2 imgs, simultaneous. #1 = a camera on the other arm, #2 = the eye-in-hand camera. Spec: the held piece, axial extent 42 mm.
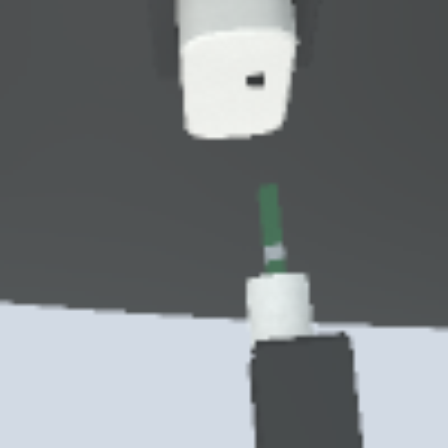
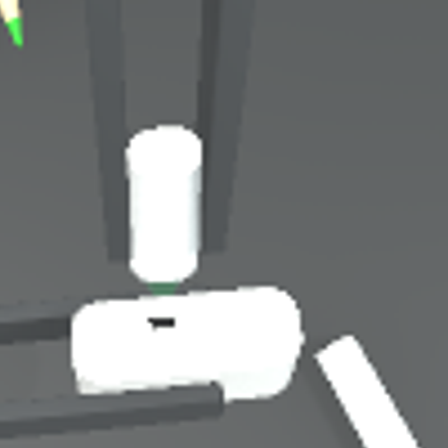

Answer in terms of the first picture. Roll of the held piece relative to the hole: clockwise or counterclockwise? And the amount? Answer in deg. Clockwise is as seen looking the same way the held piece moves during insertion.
Can't tell exactly from this view: somewhere between 28° clockwise and 6° counterclockwise. A closer look or another angle would help.

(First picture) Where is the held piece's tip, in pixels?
(266, 189)

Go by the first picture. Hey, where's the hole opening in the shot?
(255, 80)

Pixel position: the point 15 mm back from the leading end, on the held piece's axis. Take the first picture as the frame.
(279, 311)

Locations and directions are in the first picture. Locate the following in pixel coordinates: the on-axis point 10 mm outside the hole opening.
(263, 157)

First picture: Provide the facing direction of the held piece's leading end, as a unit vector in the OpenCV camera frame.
[-0.08, -0.92, 0.39]

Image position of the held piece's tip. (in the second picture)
(163, 289)

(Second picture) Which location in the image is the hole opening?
(162, 322)

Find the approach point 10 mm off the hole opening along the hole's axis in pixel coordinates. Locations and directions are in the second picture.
(163, 299)

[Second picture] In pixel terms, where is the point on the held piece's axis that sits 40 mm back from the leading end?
(165, 159)

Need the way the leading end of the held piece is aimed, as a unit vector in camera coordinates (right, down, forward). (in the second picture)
[0.02, 0.43, 0.90]

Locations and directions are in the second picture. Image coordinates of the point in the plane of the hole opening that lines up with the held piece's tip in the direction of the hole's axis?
(162, 322)

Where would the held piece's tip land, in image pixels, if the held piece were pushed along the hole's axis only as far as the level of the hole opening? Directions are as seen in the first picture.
(255, 80)
